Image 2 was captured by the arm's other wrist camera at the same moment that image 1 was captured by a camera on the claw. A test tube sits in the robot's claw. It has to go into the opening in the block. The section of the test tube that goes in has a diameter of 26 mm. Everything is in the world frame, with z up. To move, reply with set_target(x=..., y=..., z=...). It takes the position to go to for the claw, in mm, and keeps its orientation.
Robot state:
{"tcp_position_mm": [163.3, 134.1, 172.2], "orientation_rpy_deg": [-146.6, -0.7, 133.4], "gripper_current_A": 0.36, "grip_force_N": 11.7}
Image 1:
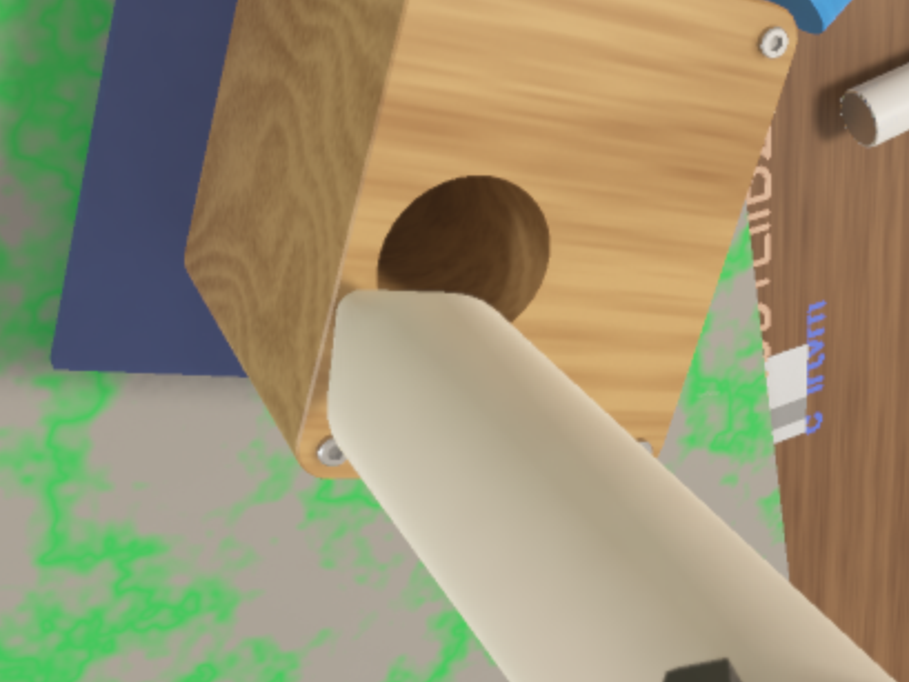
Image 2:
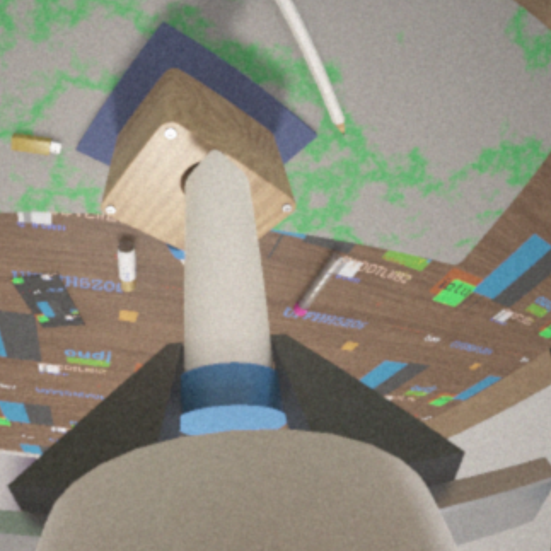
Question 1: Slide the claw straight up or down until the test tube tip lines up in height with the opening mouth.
set_target(x=163.3, y=134.1, z=170.6)

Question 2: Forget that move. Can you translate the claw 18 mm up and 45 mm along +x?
set_target(x=208.3, y=134.1, z=190.2)
